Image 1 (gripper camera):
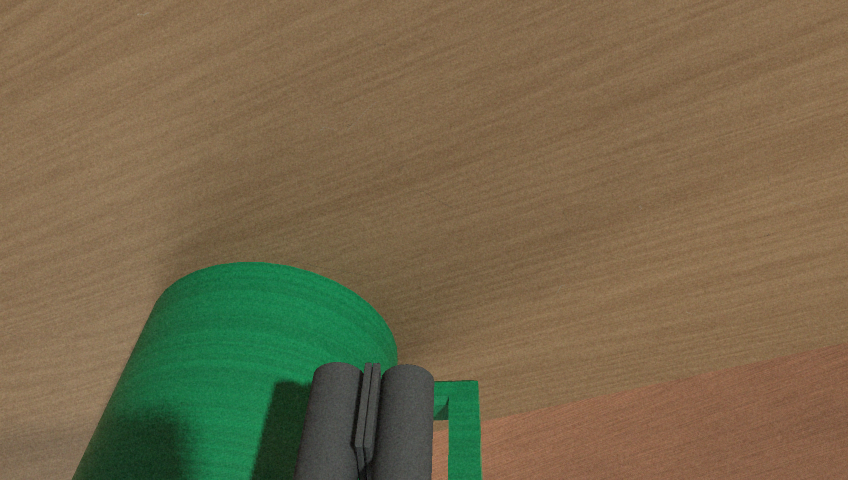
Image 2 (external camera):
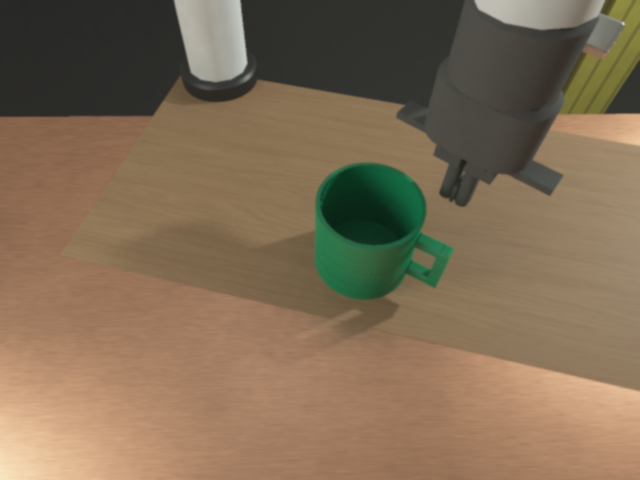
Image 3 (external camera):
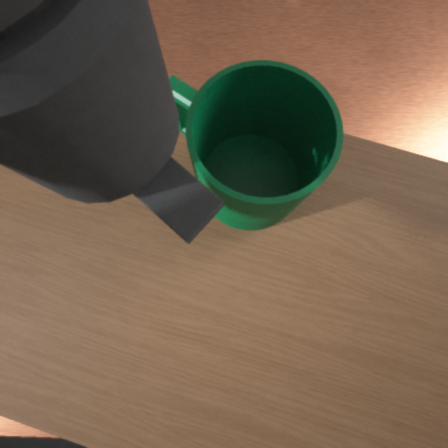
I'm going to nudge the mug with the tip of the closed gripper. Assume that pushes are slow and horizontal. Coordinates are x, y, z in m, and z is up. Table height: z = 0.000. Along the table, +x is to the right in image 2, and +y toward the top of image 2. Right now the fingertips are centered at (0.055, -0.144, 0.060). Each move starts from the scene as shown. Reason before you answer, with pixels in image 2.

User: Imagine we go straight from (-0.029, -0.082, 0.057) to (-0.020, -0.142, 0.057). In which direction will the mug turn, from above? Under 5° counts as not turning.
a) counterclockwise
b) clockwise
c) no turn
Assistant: Center of mass: (370, 240)
Path: (351, 143) to (364, 195)
Looking along the push, its line passes 0.002 m right of the center of mass.
That leaves almost no lever to turn it.
Answer: c

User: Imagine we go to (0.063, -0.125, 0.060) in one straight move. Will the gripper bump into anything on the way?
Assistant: Path of the gripper's tip: (455, 195) to (461, 178)
Height above the table: 0.060 m to 0.060 m
Nothing is in the way.
Answer: No

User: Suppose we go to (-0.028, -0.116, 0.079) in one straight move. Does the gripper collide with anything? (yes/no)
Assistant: Path of the gripper's tip: (455, 195) to (355, 153)
Height above the table: 0.060 m to 0.079 m
After 0.039 m, a finger hits the mug at (401, 180).
Answer: yes
